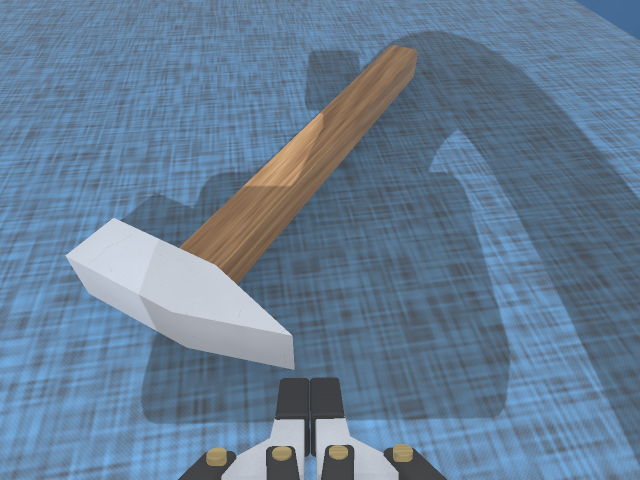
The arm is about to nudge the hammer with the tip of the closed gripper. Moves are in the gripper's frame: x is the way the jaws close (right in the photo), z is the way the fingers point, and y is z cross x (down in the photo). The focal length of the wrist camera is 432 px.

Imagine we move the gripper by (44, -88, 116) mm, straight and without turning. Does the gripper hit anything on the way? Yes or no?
No
